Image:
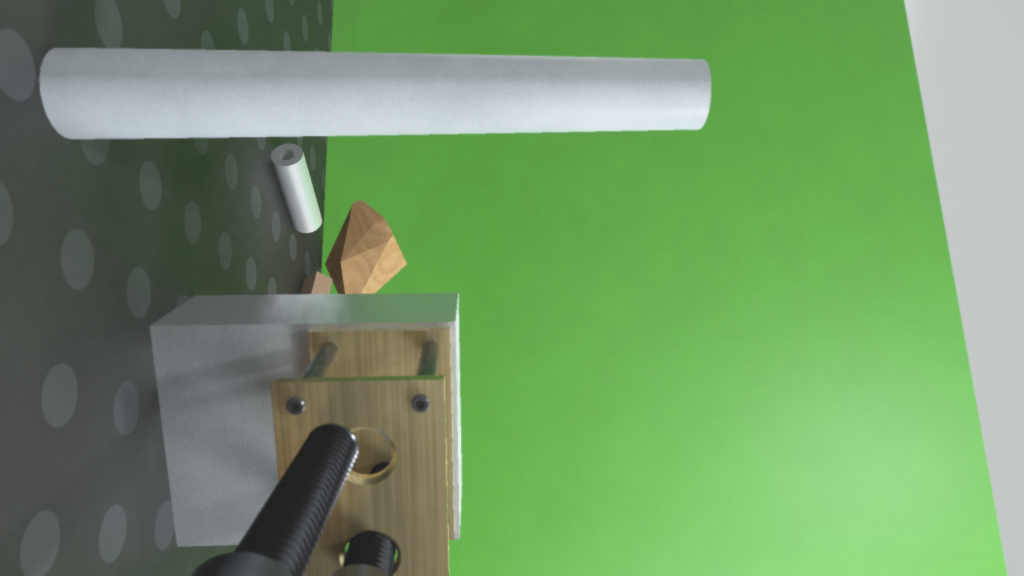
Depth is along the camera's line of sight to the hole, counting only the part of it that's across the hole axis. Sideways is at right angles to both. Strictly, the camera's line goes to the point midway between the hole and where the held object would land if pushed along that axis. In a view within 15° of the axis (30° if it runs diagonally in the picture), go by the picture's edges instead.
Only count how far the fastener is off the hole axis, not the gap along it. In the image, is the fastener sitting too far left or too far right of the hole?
Left
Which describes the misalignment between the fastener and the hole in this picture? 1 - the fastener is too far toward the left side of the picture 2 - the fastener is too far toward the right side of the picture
1
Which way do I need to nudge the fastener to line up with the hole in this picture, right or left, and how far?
Right, 7.6 mm
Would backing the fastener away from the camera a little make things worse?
No
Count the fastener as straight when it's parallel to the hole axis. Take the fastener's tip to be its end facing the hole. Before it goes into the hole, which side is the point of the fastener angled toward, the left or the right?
It's angled toward the right.
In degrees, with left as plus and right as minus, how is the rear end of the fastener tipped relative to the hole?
+3°
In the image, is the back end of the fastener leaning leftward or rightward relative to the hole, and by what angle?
Leftward, 3°
